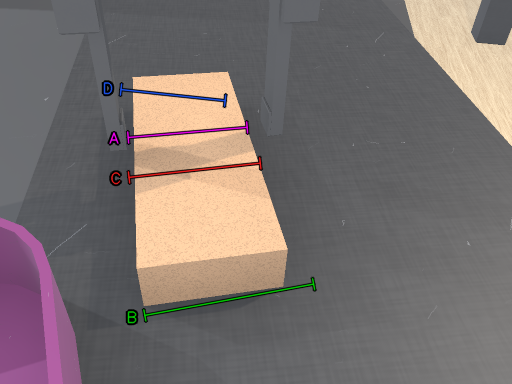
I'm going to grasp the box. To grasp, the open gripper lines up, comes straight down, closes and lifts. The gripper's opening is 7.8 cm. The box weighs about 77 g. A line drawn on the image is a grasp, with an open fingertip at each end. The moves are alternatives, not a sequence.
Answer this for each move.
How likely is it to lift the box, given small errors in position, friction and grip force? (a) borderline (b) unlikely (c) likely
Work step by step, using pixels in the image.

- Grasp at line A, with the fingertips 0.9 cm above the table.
Open fingertips: (128, 137) and (247, 127)
Way in: clear.
The fingers overlap it by 1.8 cm from their tips.
Width at the pads: 6.9 cm
Once gripped, the pads press on it about 10° from head-on.
Weight: about 77 g
Center of mass: (194, 163), 4.0 cm horizontally from the middle of where it's gripped
The pads can hold that.
Answer: c

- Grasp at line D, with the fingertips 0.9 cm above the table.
Open fingertips: (120, 89) and (225, 100)
Way in: a finger hits the box at (228, 75).
Answer: b
